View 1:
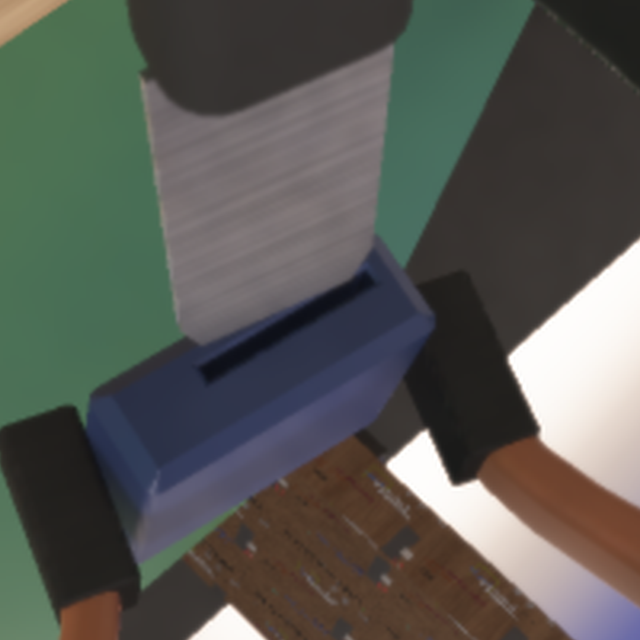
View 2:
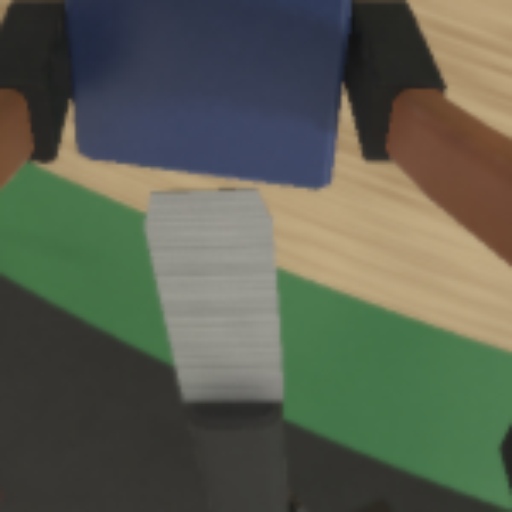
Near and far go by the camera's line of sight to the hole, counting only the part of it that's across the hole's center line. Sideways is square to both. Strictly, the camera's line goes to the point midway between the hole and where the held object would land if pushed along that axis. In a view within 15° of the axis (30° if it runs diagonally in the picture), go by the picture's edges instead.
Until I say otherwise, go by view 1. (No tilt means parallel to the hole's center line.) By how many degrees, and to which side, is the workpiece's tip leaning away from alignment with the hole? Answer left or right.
8 degrees, right

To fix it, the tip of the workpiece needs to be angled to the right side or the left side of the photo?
It needs to be angled to the left side.

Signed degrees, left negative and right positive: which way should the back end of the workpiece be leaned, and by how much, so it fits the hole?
+8°

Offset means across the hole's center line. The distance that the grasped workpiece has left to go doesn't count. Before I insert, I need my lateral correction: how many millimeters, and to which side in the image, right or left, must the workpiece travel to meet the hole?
2.0 mm, right

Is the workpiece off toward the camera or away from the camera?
toward the camera

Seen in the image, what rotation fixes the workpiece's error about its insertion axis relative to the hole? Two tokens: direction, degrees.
anticlockwise 8

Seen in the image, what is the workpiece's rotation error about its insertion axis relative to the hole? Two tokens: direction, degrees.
clockwise 8

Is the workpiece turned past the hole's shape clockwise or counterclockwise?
clockwise
